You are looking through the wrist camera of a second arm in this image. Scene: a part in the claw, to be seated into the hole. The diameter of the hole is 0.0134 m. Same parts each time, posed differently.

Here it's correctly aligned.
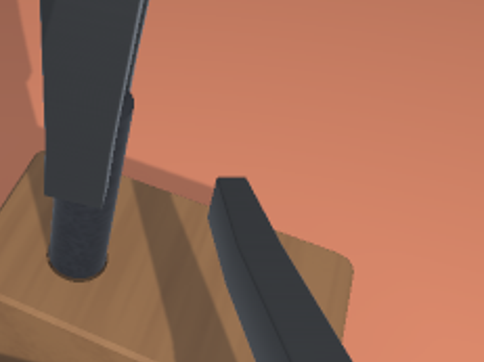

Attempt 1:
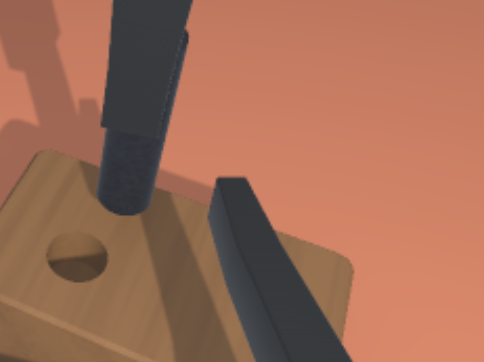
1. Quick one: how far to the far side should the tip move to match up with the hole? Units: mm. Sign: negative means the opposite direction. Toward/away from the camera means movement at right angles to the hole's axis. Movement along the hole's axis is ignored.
-14.8

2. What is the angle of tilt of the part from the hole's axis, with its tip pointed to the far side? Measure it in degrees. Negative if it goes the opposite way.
1

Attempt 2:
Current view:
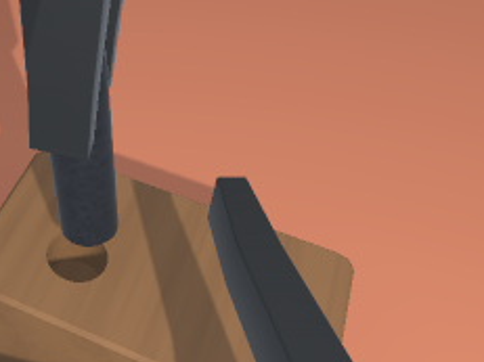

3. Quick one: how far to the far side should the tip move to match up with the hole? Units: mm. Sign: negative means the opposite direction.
-3.2

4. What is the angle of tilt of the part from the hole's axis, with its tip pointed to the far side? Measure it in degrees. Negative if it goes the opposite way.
-3

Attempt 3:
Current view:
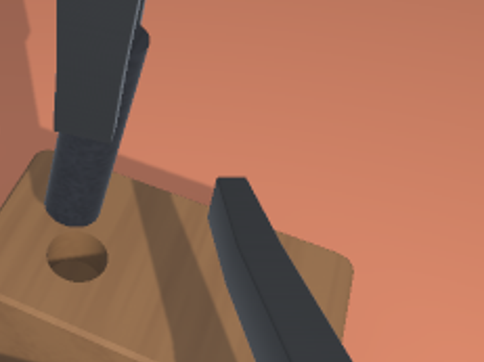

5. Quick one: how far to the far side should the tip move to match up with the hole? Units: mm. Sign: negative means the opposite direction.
-7.0

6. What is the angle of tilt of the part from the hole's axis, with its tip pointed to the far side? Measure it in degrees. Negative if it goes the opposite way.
-2

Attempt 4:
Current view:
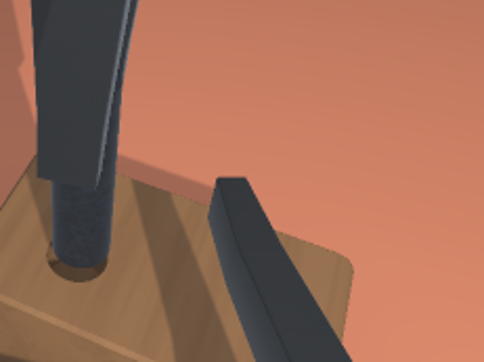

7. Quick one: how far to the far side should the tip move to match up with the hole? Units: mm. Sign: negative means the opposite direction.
0.1

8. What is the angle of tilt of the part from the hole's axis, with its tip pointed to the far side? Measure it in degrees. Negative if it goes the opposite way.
-1

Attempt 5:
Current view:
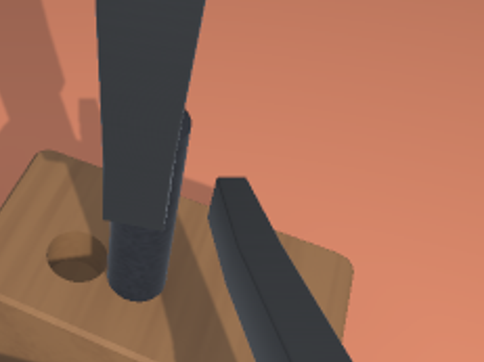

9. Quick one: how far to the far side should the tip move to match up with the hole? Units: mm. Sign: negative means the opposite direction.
2.5

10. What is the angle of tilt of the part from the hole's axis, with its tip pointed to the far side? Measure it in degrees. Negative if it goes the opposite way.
0

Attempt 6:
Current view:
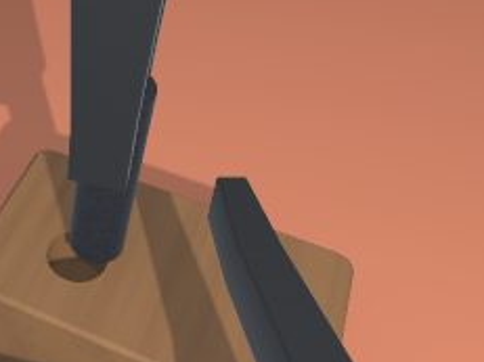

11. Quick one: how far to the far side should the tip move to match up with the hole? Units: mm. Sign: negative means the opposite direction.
-4.5

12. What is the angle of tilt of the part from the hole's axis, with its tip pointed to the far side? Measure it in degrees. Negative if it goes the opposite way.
0

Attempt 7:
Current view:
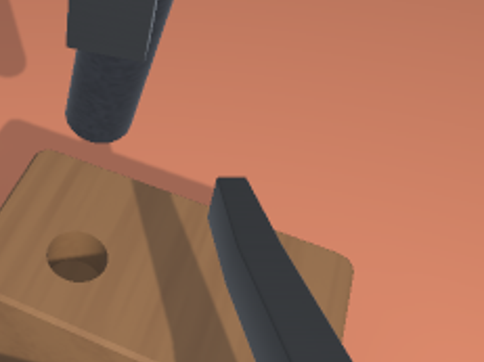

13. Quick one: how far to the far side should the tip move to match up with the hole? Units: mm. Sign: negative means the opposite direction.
-4.3

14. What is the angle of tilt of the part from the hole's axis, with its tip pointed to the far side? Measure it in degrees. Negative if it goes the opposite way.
13
